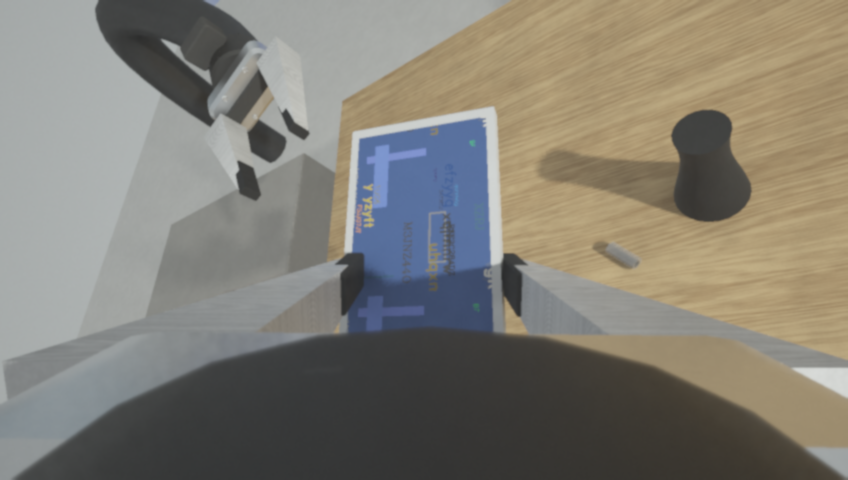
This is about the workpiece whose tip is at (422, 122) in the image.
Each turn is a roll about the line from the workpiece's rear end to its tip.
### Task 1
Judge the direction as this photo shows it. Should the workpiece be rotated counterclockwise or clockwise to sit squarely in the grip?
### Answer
Clockwise
